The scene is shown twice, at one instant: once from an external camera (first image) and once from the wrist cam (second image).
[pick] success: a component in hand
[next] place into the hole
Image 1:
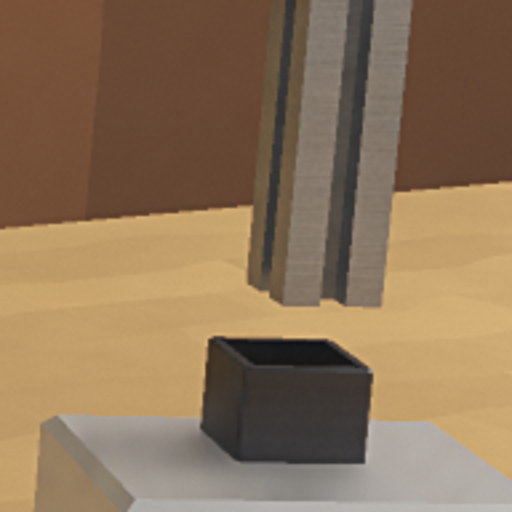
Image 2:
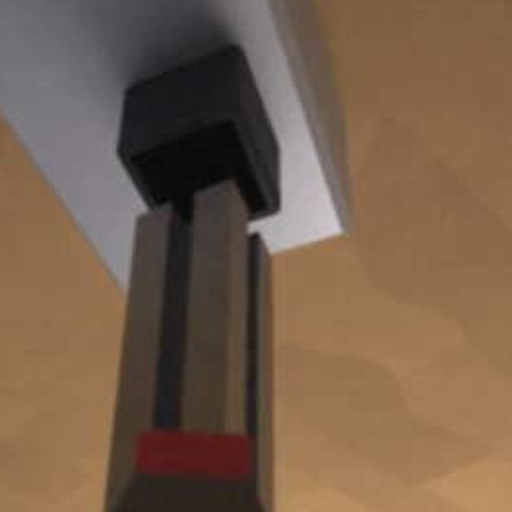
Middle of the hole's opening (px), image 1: (289, 352)
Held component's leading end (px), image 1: (312, 295)
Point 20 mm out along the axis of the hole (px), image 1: (302, 218)
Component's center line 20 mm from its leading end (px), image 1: (325, 159)
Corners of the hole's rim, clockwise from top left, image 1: (220, 338), (324, 341), (360, 367), (253, 365)
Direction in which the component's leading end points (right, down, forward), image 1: [-0.06, 0.98, 0.19]
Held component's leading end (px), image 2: (206, 237)
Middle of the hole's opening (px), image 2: (201, 183)
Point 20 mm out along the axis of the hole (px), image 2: (195, 281)
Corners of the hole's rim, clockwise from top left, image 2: (128, 156), (231, 118), (268, 208), (175, 238)
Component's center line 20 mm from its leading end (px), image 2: (201, 342)
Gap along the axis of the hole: 8.7 mm
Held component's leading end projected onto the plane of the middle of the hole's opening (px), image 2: (208, 197)
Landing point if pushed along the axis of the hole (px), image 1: (307, 353)
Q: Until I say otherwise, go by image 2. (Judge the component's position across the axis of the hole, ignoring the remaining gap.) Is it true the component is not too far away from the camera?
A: No
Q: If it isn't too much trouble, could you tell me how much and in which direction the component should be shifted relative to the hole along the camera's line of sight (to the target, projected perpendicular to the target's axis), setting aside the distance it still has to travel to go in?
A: 2.4 mm toward the camera
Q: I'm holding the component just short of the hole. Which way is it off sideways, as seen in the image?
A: Right.
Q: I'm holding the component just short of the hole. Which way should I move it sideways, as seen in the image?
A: Left.
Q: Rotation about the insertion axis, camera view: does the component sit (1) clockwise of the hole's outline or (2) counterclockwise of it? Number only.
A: 2
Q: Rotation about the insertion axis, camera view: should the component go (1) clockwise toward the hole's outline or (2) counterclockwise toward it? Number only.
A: 1
